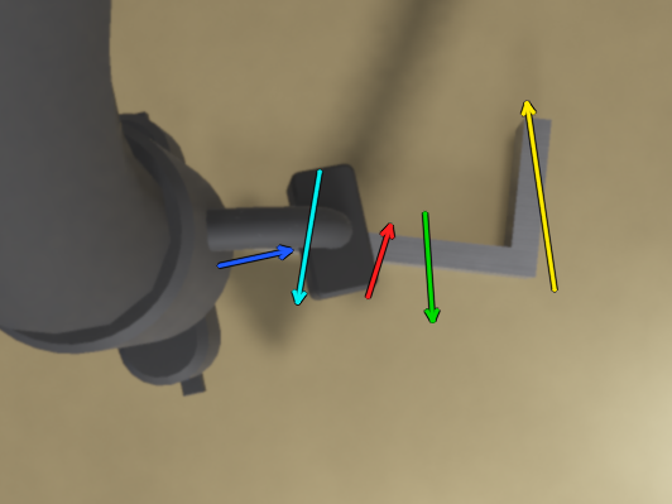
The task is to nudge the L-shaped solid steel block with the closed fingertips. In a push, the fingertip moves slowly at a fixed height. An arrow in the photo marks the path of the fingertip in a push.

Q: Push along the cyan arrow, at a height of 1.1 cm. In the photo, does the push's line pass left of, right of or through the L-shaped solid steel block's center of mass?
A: Left of it

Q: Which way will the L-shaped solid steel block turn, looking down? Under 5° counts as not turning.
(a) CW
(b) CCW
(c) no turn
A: b
